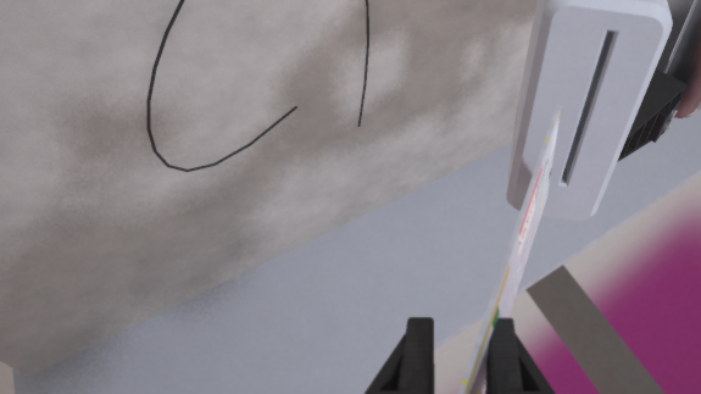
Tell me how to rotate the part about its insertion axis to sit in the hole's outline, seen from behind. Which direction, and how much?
Clockwise, 4 degrees

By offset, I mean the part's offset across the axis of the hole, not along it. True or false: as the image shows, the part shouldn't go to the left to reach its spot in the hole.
True

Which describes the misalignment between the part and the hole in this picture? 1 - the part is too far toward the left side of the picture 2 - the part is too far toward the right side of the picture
1

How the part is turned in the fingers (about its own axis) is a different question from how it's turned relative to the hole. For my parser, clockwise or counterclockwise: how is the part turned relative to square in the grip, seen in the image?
counterclockwise

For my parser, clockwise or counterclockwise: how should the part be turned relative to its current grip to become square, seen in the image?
clockwise

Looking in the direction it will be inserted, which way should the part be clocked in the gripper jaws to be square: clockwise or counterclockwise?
Clockwise

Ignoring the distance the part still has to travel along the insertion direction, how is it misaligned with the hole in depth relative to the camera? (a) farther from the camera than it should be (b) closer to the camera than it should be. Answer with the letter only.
a

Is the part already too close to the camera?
No

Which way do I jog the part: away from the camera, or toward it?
toward

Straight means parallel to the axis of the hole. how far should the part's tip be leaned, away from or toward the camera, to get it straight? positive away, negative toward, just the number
+14°

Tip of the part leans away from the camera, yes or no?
No

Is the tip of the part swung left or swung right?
It's swung right.

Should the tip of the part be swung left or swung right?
It should be swung left.

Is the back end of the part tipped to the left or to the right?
left
